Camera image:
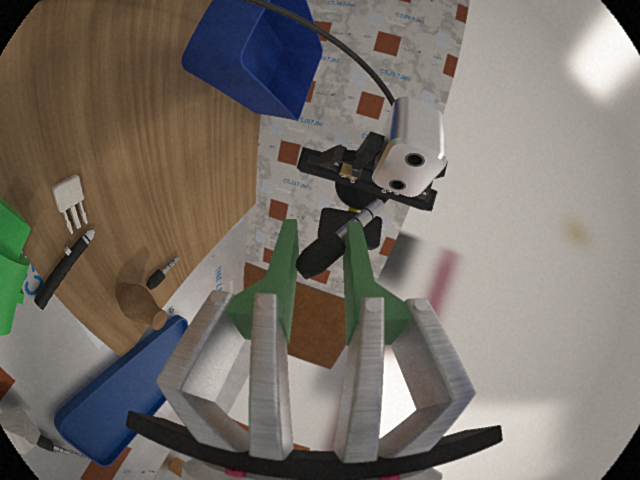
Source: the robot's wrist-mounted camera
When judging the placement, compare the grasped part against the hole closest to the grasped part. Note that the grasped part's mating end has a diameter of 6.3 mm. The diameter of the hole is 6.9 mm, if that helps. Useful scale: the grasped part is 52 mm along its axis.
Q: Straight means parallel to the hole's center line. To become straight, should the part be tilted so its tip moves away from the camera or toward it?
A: It should be tilted so its tip moves toward the camera.
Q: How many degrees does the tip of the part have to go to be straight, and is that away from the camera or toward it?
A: 8°, toward the camera
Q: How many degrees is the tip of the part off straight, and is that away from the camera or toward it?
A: 8°, away from the camera
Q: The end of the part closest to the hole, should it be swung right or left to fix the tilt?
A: It should be swung left.
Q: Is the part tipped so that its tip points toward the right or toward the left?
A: Its tip points toward the right.
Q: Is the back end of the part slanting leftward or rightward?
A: It slants leftward.
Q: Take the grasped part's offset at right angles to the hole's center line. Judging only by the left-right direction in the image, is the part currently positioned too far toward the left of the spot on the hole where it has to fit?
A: Yes
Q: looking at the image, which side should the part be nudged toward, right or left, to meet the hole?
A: right
